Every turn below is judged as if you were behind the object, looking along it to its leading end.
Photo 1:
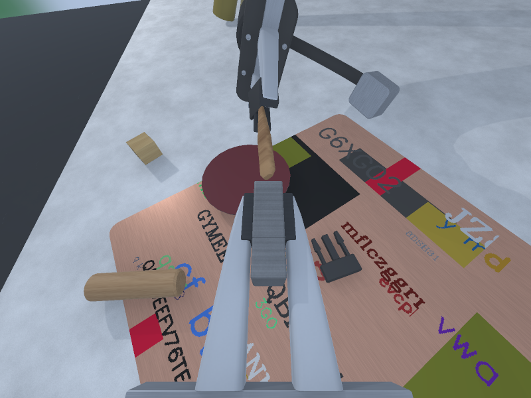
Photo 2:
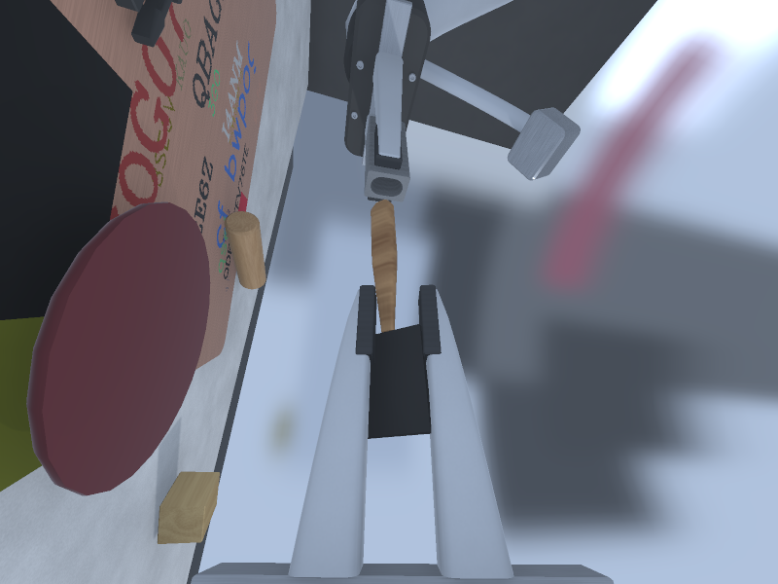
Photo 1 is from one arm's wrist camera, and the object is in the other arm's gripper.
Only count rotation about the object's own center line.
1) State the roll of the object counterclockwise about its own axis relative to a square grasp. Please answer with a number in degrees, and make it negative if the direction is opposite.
27
